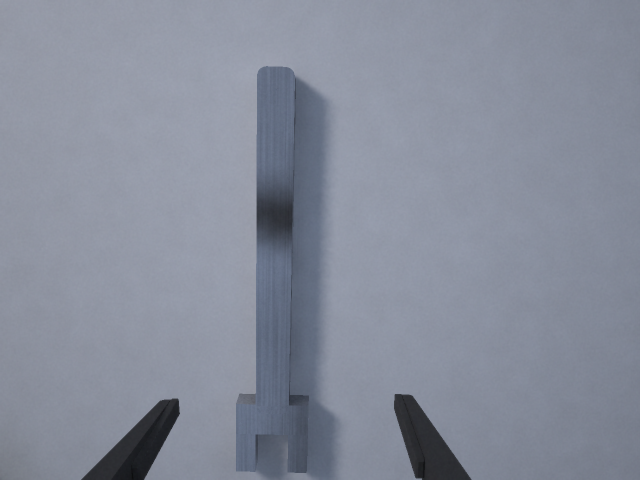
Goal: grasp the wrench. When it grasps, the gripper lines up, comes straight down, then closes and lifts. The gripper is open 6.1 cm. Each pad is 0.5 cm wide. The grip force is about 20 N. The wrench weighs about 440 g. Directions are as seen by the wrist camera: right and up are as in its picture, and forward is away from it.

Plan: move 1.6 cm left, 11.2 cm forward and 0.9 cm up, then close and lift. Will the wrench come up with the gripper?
No

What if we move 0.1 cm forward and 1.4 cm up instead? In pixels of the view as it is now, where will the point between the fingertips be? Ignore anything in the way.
(287, 351)

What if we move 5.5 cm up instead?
(286, 210)

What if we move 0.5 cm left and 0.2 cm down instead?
(269, 409)

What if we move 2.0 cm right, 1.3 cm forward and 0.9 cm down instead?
(353, 415)

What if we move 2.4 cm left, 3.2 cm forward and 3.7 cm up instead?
(226, 265)

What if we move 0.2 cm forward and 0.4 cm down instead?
(287, 414)

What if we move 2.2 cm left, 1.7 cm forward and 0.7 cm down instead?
(223, 404)
